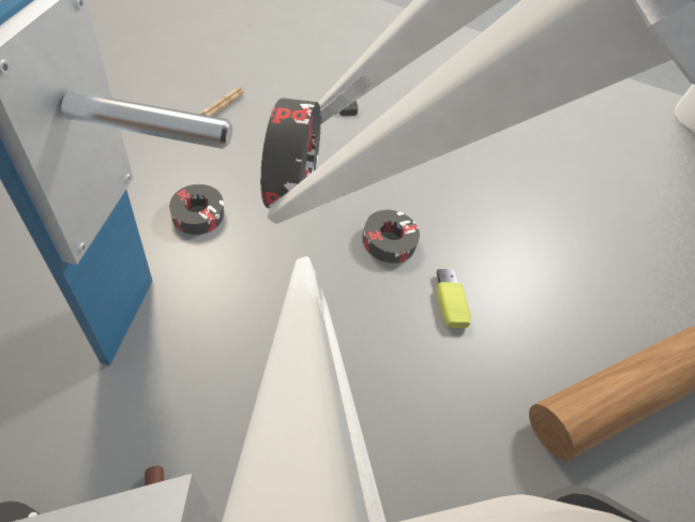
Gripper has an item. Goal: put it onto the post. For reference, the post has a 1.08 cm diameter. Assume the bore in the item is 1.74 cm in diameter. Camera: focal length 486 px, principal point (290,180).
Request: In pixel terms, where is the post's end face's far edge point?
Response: (232,135)

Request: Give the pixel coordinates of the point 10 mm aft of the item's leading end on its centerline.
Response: (303,157)

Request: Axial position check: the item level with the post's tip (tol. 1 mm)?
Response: no

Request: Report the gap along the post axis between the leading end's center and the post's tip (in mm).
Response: 18

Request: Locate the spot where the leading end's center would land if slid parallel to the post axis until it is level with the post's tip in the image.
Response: (227,144)

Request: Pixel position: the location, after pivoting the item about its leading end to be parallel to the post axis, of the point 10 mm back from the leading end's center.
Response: (303,158)

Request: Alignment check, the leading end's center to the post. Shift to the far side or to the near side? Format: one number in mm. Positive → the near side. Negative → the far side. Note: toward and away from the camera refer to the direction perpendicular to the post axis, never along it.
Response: 0

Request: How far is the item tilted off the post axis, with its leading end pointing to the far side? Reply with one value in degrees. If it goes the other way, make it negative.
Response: 2.8

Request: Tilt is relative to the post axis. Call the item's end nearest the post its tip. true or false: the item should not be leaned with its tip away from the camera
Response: true

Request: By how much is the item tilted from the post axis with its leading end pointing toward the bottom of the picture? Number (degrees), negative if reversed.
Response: 2.7

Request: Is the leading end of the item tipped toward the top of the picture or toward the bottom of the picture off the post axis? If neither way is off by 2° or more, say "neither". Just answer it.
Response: down
